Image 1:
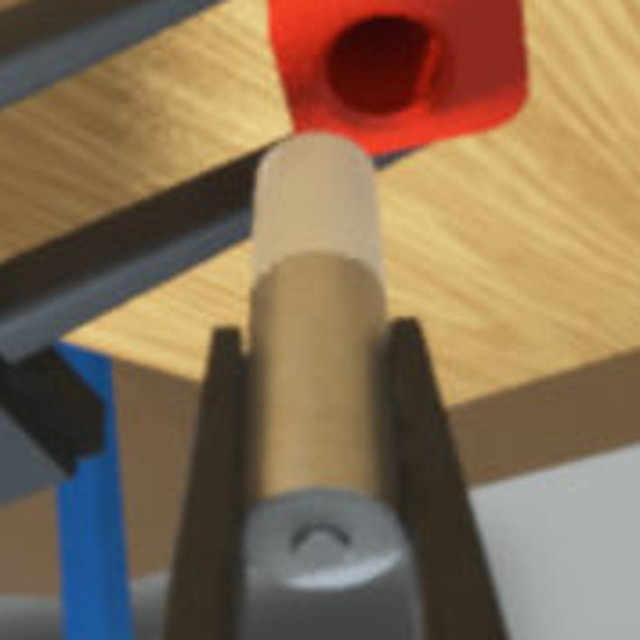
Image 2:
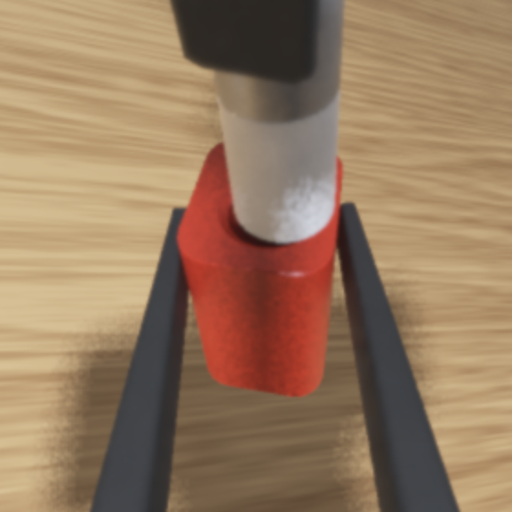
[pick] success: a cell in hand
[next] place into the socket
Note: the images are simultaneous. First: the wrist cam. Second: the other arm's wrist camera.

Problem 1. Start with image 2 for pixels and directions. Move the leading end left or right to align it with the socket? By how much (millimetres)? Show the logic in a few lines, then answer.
Leading end at (283, 202), socket at (268, 208)
Gap along the axis ≈ 17.0 mm
Pushed straight in, it lands at (284, 258)
Its miss has a component of 14.3 px right
Scale that way ≈ 4.7 px/mm
Offset = 14.3 / 4.7 = 3.0 mm
Answer: Left, 3.0 mm

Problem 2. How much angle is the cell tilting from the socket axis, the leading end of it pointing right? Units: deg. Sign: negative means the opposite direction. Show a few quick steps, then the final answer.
Leading end at (283, 202)
20 mm back along its center line: (279, 119)
If it were straight, that would be at (282, 118)
The difference has a component of 2.8 px left
At about 6.37 px/mm, that's 2.8 / 6.37 = 0.4 mm
Its rear end leans asin(0.4 / 20) = 1° that way, so its leading end points right
Answer: 1

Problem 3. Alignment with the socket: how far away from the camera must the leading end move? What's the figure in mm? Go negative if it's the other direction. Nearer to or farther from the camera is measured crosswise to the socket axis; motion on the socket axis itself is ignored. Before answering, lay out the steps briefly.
Image 2: leading end at (283, 202), socket at (268, 208)
Image 1: leading end at (316, 181), socket at (384, 73)
Let g be the gap along the axis, d the offset away from image 2's camera, and s the offset to the right in image 2
s ≈ 3.1 mm
In image 2 it looks 0.9 mm out along the axis: 0.66 g + 0.75 d - 0.01 s = 0.9
In image 1 it looks -12.7 mm across the axis (right is positive): 0.97 d + 0.23 s = -12.7
Solving: g = 17.1 mm, d = -13.8 mm
Answer: 13.8

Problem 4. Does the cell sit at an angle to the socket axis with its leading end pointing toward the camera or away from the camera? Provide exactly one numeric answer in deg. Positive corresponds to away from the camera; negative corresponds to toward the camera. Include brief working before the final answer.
If it were straight, the cell would be seen about 42° from end-on
It's seen about 41° from end-on
Its rear end leans 42 - 41 = 1° toward the camera, so its leading end points away from the camera
Answer: 1
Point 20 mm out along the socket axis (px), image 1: (395, 146)
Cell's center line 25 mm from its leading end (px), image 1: (317, 292)
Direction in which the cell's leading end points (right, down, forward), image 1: [0.01, -0.66, 0.75]
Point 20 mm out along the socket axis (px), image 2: (265, 141)
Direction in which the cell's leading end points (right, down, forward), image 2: [0.07, 0.70, 0.71]
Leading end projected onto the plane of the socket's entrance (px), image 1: (312, 118)

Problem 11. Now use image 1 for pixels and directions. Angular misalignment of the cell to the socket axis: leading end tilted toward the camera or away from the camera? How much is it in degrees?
Away, 1 degree

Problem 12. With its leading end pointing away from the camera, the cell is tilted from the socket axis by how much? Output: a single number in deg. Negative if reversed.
1

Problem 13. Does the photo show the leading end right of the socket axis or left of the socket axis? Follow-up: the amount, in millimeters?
Left, 12.2 mm

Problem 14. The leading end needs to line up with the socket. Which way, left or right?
Right
